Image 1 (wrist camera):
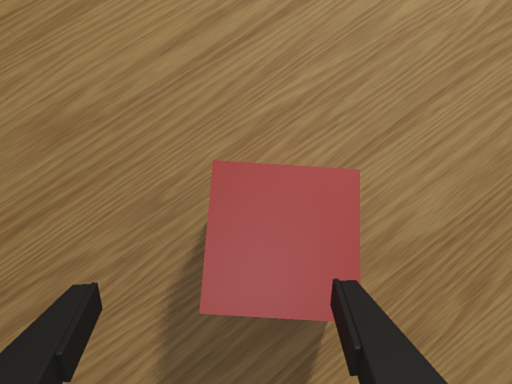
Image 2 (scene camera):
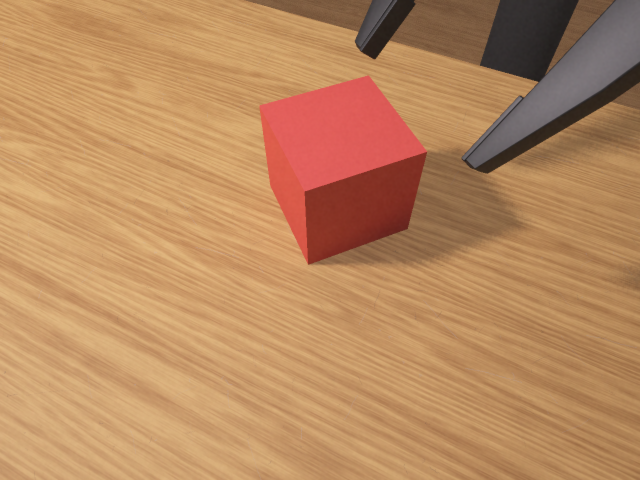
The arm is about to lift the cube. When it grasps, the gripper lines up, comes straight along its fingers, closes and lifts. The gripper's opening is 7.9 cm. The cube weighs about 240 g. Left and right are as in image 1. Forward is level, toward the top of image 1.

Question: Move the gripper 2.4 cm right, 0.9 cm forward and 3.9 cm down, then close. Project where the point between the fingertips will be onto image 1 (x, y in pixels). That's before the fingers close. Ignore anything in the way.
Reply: (277, 273)

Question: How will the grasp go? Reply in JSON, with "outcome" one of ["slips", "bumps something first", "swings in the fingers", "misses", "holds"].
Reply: {"outcome": "holds"}
